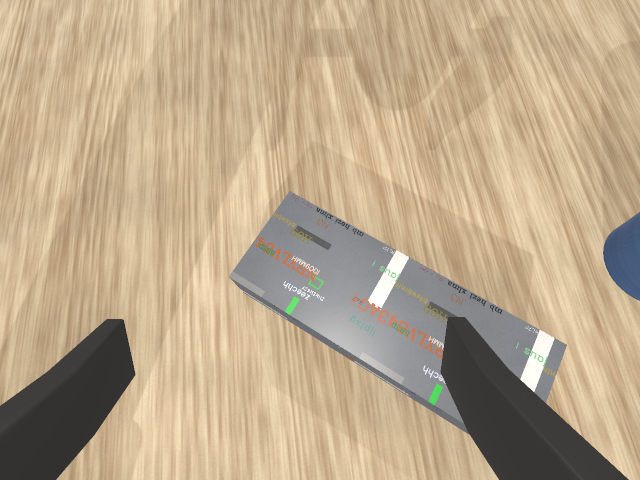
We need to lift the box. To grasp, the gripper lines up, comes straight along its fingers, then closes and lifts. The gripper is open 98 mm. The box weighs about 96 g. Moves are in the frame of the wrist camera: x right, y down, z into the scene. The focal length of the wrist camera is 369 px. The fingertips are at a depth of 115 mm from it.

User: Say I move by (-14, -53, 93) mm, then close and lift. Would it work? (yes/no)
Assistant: no

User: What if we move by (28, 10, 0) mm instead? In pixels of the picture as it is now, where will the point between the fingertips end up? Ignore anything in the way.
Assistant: (376, 379)

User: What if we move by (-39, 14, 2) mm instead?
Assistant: (163, 391)

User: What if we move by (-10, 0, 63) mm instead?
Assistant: (278, 309)

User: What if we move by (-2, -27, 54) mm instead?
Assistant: (292, 255)
